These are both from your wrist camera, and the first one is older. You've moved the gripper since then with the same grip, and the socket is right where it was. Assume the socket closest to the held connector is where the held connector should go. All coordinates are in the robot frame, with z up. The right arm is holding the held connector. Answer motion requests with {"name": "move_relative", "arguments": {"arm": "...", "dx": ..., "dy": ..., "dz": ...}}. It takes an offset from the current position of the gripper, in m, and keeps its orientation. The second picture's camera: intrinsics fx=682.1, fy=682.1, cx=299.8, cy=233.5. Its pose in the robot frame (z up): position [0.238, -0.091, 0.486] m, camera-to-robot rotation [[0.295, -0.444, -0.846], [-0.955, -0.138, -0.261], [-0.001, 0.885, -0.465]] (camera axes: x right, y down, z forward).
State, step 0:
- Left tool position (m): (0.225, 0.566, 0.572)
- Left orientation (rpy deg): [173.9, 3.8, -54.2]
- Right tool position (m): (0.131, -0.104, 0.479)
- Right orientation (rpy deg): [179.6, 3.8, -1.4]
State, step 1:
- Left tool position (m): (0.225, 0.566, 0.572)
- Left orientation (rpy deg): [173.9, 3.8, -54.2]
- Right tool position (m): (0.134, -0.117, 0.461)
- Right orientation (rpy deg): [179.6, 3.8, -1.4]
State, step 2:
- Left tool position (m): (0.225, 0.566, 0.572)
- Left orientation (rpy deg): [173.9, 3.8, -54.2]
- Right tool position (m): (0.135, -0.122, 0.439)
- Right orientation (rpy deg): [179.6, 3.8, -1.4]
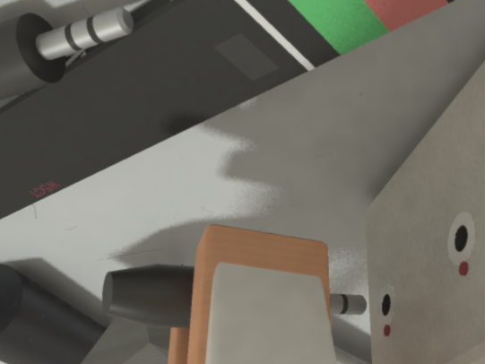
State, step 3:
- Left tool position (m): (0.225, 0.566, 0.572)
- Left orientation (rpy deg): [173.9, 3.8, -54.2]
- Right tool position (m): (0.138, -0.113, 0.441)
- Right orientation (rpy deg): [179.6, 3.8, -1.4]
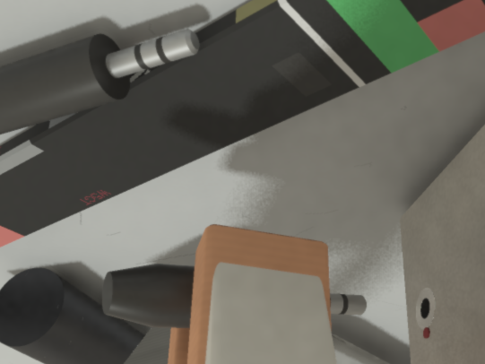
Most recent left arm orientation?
[173.9, 3.8, -54.2]
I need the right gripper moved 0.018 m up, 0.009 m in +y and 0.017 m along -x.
{"name": "move_relative", "arguments": {"arm": "right", "dx": -0.017, "dy": 0.009, "dz": 0.018}}
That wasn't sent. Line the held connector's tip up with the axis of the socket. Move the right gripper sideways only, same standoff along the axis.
{"name": "move_relative", "arguments": {"arm": "right", "dx": -0.001, "dy": 0.000, "dz": -0.001}}
